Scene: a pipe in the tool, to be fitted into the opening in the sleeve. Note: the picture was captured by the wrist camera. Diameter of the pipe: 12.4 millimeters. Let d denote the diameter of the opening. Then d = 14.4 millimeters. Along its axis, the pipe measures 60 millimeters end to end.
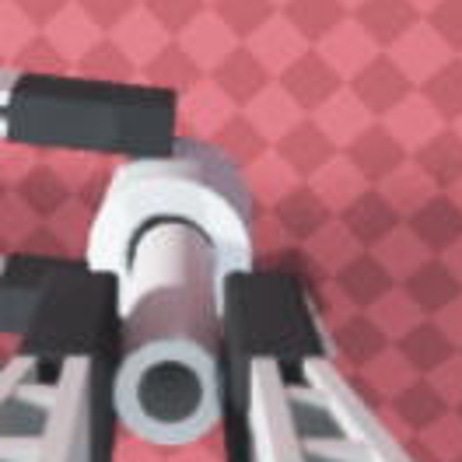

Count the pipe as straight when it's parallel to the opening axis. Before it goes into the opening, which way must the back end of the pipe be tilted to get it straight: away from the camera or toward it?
The back end must be tilted 8° away from the camera.
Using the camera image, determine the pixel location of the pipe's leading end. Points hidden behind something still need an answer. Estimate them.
x=174, y=260
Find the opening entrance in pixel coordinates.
x=169, y=257
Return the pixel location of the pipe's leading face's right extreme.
x=211, y=266
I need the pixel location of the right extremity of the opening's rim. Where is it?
x=212, y=265
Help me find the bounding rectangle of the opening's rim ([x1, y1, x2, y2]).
[126, 216, 213, 297]
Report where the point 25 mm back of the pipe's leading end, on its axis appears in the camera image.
x=172, y=303
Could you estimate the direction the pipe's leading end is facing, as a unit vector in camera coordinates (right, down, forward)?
[-0.01, -0.18, 0.98]
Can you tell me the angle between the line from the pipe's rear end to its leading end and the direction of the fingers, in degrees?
3
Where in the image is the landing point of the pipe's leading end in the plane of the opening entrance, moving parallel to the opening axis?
x=174, y=258
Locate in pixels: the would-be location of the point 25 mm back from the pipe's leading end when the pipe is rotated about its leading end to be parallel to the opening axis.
x=163, y=324
